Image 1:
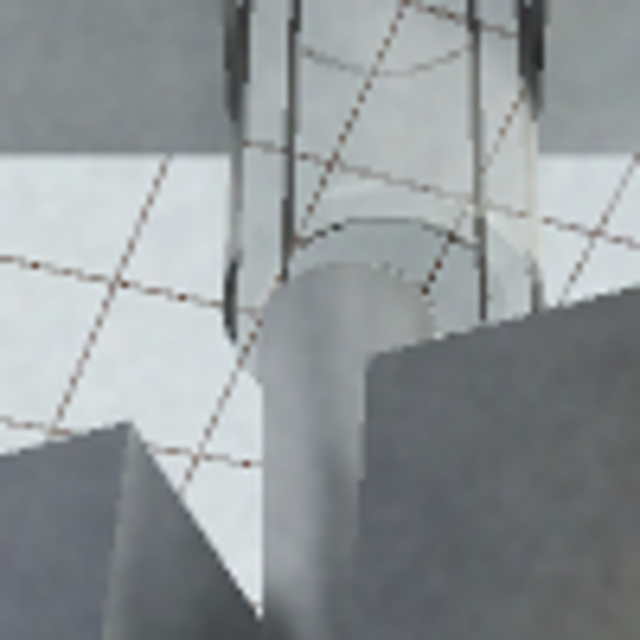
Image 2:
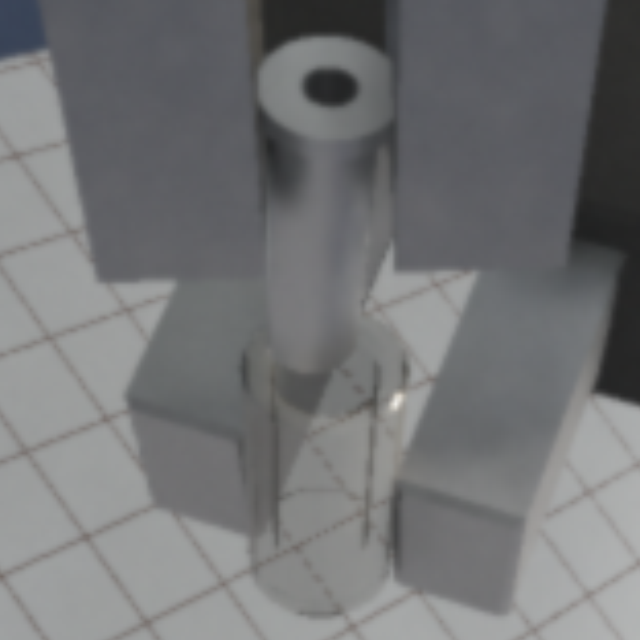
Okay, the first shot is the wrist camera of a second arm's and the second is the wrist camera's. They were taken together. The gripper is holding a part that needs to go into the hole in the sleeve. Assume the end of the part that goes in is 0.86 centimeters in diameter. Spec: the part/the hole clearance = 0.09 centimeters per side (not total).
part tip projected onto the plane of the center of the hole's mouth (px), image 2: (311, 353)
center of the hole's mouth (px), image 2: (325, 365)
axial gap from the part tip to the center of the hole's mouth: 2 mm
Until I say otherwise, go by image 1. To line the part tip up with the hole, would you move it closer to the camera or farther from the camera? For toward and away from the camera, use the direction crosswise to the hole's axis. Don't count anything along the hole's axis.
farther
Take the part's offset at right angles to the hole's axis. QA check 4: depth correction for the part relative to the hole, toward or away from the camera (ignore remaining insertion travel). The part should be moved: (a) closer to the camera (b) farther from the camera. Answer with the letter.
b
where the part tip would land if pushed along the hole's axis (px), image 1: (348, 301)
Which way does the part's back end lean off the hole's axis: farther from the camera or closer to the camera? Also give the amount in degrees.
closer, 1°
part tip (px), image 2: (311, 338)
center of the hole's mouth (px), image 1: (383, 315)
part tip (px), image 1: (348, 331)
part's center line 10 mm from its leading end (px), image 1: (354, 476)
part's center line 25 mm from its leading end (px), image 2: (327, 122)
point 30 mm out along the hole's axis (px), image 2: (332, 106)
